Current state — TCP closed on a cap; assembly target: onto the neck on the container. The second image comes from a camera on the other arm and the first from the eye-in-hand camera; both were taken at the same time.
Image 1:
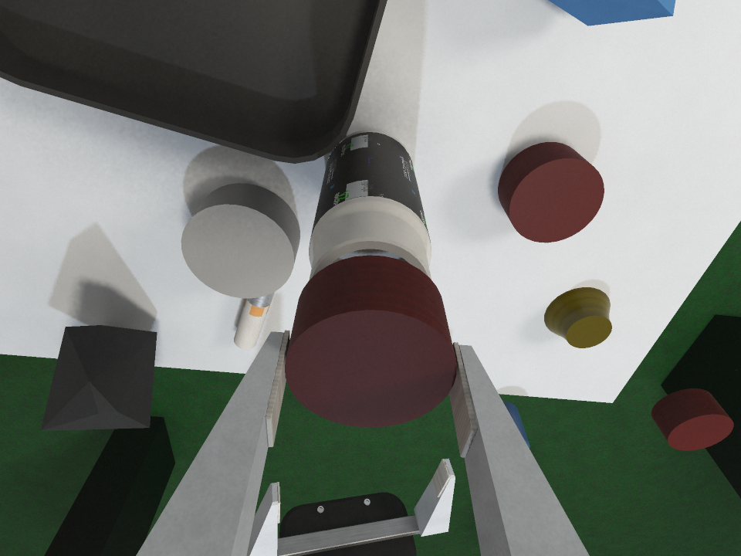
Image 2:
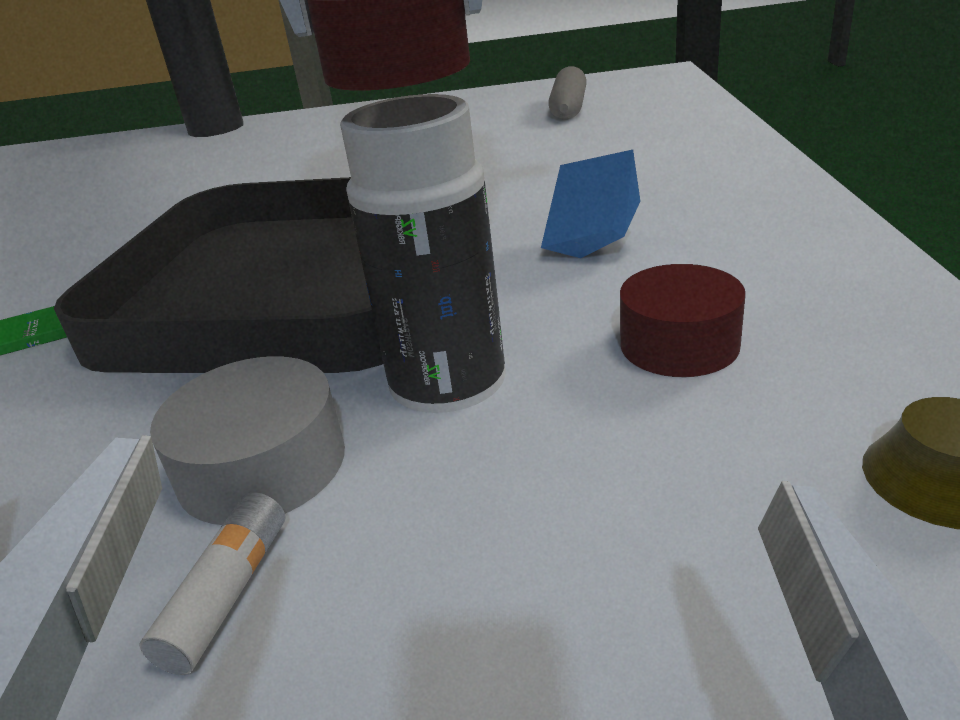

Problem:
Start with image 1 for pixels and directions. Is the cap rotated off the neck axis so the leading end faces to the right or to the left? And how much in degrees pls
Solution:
0 degrees
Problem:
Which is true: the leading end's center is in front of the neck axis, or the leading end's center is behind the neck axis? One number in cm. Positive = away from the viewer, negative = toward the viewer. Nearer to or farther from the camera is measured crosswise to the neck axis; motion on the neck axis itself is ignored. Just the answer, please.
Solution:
0.0
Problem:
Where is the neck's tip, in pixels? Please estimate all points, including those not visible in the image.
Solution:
[370, 292]
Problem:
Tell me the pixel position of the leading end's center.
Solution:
[370, 316]
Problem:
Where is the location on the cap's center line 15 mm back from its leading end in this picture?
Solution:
[370, 353]
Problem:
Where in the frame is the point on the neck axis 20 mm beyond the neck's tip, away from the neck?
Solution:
[370, 335]
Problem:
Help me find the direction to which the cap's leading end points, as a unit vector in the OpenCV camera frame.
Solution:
[0.00, -0.59, 0.81]
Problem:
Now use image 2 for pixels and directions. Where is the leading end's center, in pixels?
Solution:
[397, 70]
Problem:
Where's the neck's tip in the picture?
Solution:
[404, 111]
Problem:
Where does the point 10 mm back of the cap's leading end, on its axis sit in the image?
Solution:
[391, 34]
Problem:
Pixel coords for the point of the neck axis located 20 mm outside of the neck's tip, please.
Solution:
[392, 41]
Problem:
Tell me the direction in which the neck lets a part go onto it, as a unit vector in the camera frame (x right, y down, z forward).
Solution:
[0.12, 0.83, 0.54]
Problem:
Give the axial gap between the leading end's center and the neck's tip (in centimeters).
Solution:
1.2
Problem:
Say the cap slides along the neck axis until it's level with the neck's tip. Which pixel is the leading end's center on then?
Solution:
[404, 111]
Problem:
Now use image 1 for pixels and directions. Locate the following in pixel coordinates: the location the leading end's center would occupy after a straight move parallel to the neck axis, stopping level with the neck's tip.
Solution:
[370, 291]
